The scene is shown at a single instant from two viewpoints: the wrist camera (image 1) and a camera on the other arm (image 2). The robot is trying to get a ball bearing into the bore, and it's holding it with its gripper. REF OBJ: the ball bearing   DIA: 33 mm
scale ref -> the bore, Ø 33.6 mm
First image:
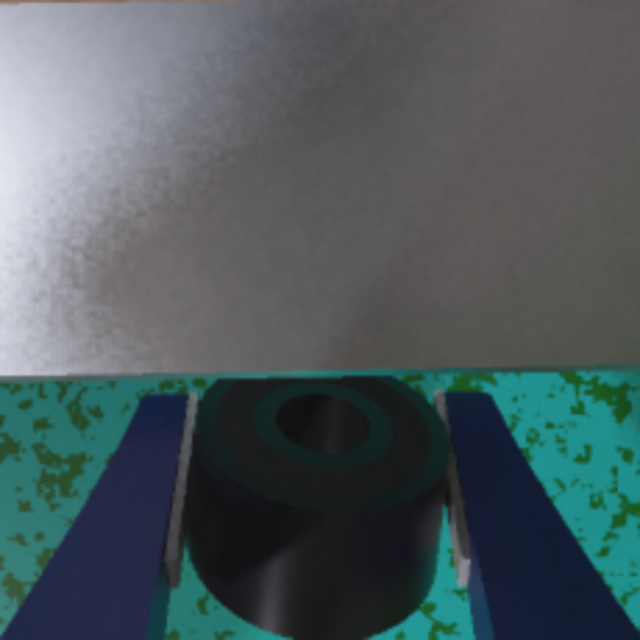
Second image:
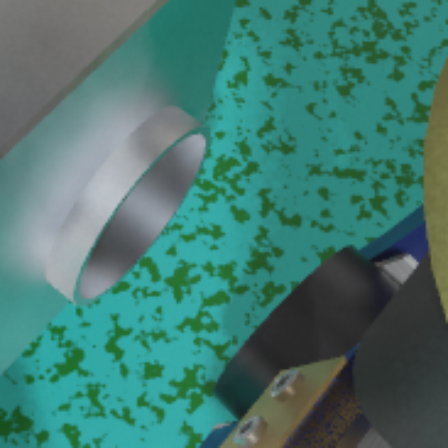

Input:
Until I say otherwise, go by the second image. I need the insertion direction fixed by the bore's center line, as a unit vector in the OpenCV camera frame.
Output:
[-0.74, -0.53, 0.42]

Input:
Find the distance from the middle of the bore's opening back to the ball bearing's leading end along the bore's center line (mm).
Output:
27.2 mm

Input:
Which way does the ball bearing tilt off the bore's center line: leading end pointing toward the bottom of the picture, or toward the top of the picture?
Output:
up

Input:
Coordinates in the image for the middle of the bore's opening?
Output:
(143, 217)

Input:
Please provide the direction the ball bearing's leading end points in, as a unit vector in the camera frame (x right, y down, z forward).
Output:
[-0.66, -0.61, 0.44]

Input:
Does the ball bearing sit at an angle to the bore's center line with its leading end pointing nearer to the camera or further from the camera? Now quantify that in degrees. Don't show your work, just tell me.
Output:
further, 1.1°

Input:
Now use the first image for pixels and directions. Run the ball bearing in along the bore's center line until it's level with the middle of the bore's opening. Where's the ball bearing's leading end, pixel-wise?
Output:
(320, 214)

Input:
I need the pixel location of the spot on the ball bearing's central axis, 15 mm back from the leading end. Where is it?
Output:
(311, 531)

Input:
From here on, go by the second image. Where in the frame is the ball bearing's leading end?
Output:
(283, 321)

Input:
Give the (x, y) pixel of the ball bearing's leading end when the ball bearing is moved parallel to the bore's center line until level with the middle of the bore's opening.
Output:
(149, 219)

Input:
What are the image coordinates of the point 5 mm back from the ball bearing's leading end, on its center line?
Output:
(307, 343)

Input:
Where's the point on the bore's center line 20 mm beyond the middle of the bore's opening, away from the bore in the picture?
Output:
(242, 291)

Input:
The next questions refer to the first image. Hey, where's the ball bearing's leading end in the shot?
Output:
(323, 421)

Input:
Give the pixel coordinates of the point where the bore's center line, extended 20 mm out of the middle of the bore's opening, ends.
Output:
(306, 382)

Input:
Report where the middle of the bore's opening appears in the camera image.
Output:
(304, 223)

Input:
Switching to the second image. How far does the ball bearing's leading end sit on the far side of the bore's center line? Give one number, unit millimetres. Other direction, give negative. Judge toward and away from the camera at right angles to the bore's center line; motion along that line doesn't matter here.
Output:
4.3

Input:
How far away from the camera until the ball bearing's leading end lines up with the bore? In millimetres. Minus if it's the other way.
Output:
-4.3

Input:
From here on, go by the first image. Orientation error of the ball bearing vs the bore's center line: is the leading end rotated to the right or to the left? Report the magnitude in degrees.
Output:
right, 6.5°

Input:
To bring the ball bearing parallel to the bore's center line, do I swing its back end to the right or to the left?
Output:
right
